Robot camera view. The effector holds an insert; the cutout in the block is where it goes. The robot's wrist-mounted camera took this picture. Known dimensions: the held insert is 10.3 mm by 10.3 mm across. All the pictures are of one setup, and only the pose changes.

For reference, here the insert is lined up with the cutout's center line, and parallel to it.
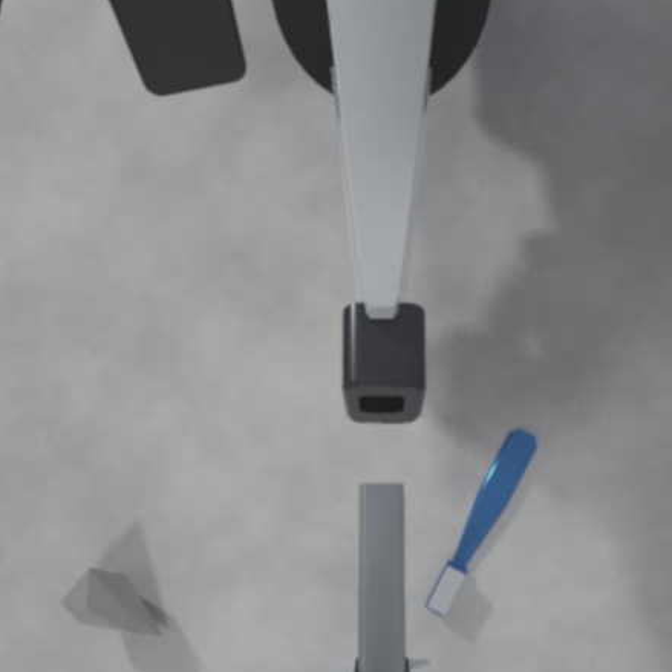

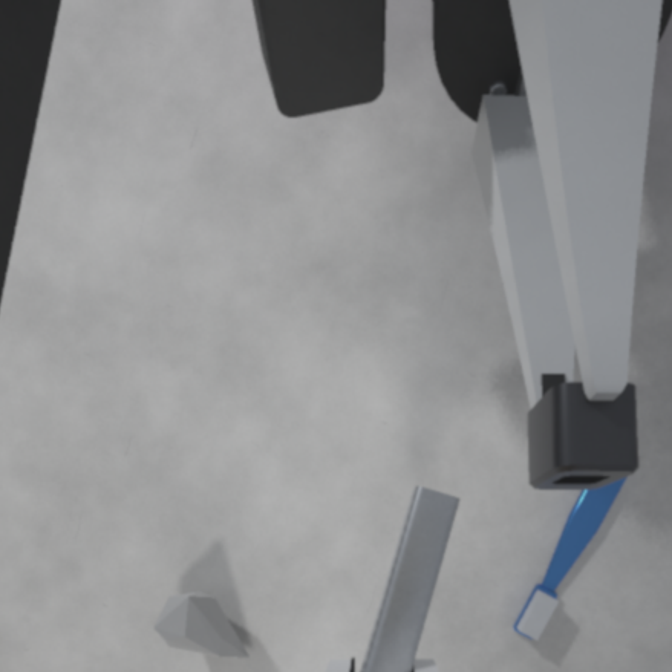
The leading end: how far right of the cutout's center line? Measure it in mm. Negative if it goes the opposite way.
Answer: -32

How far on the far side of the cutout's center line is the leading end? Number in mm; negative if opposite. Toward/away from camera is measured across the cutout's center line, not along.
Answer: -10

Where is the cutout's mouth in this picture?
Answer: (580, 480)

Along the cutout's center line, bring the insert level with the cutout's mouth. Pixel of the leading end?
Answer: (435, 477)

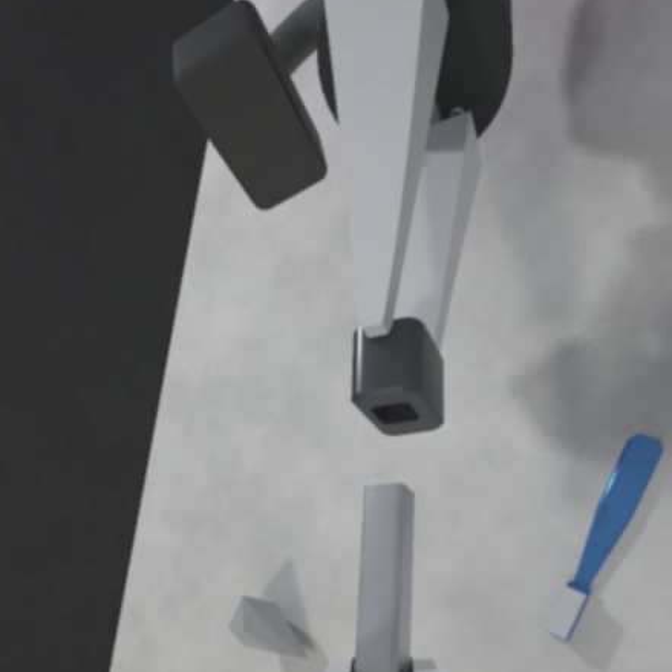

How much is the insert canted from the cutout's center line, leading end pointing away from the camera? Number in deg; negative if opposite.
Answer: 0.4

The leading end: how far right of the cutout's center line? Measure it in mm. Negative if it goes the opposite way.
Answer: -1

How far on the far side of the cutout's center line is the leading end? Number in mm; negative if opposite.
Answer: -4

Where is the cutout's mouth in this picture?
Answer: (395, 413)

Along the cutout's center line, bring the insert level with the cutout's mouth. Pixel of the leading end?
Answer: (391, 406)

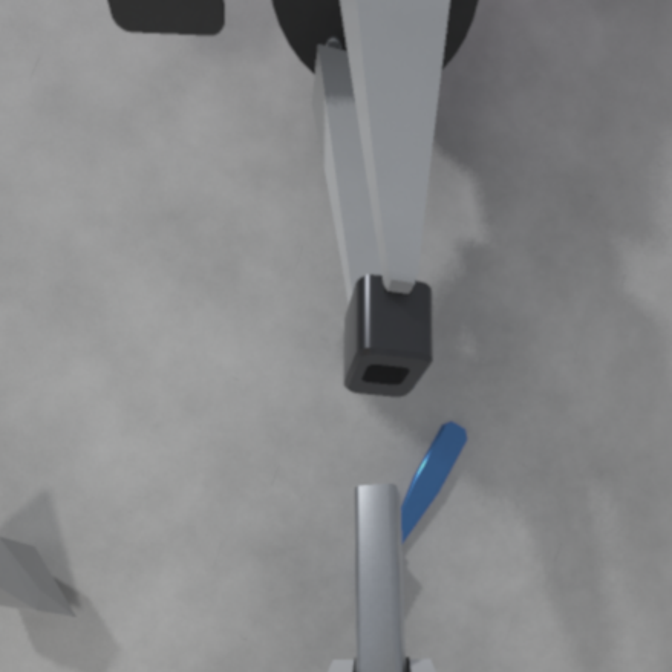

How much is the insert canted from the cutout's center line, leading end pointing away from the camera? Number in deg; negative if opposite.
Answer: 8.4

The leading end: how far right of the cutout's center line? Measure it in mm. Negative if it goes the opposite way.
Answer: -2

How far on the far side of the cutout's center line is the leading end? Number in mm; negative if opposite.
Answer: 0

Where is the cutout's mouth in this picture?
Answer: (385, 375)

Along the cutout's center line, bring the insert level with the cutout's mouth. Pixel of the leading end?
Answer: (377, 375)

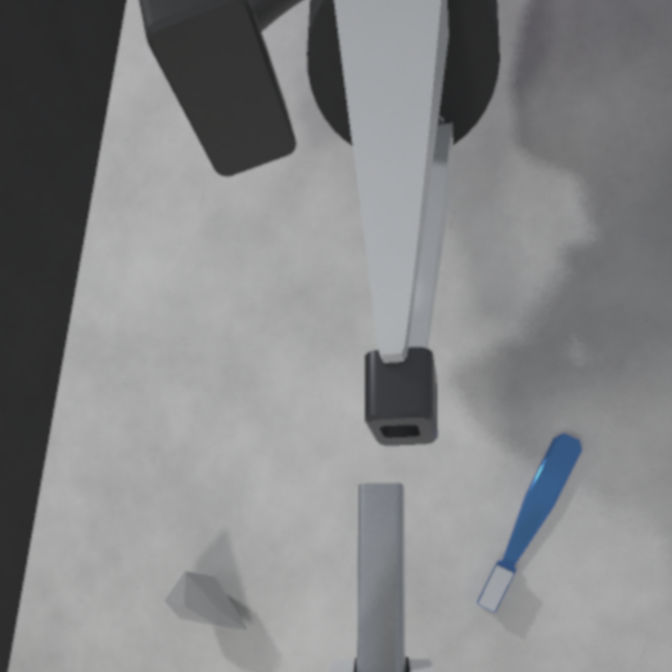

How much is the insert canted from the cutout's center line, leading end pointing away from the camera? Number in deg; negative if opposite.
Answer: 0.1

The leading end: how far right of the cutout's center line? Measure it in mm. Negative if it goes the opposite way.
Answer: -5

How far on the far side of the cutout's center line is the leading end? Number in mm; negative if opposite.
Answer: -24

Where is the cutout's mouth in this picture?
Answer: (400, 431)

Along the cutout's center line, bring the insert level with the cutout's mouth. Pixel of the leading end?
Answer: (381, 398)

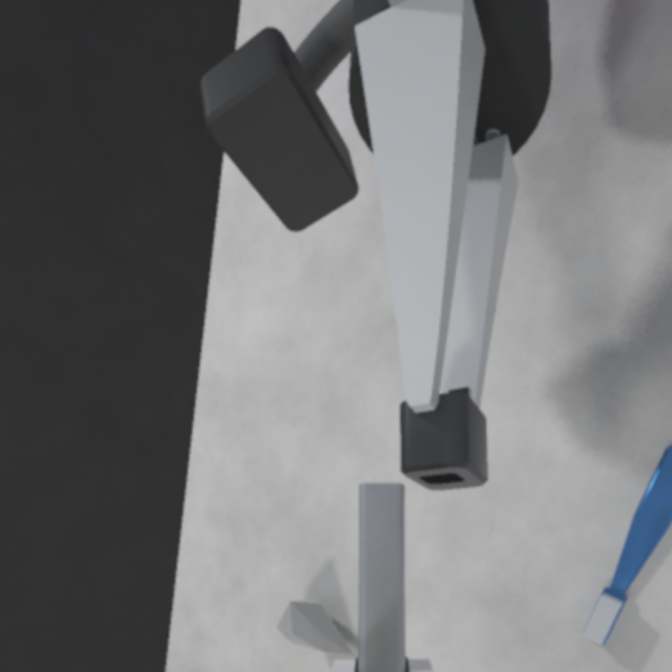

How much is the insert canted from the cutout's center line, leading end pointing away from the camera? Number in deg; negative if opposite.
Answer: 0.0

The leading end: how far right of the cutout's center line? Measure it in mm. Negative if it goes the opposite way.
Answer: -15

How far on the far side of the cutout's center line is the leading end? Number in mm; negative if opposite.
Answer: -20

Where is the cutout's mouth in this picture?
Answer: (442, 479)

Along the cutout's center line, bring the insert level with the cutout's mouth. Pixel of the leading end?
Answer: (381, 459)

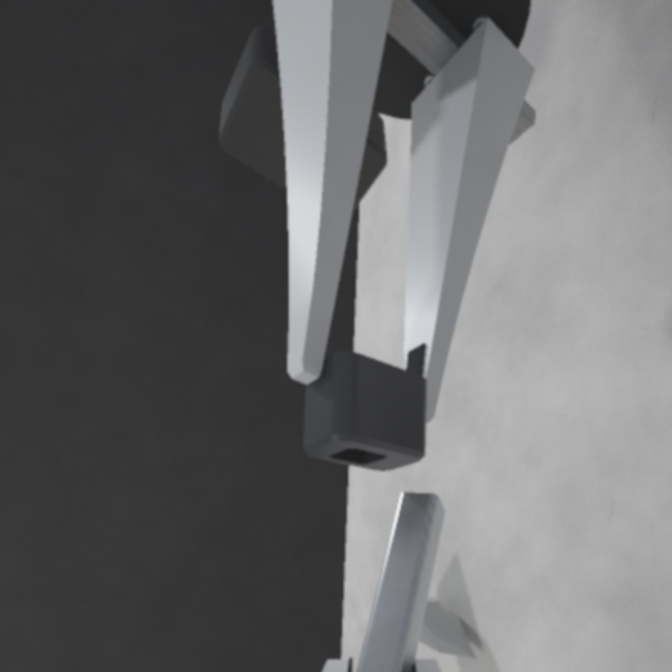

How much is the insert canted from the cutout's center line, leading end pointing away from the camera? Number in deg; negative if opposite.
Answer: 16.8

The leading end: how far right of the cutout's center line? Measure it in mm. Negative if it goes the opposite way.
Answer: 16

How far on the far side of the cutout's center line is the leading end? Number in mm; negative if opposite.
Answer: 14

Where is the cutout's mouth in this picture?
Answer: (358, 456)

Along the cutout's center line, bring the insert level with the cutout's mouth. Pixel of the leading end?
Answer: (423, 473)

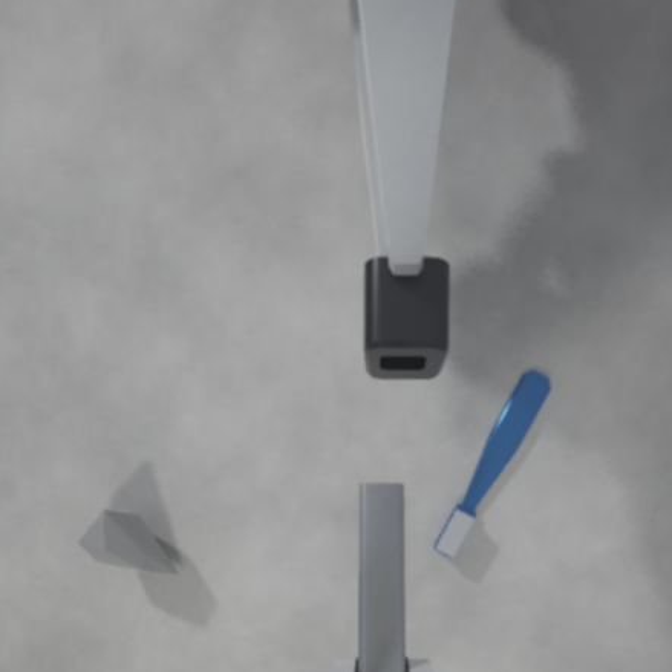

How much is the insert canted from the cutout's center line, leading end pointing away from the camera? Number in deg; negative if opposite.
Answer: 7.9

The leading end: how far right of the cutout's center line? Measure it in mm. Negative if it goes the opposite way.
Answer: -5

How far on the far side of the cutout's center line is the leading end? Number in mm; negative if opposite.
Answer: -1

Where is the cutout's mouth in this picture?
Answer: (402, 363)

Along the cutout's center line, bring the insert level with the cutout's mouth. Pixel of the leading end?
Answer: (382, 361)
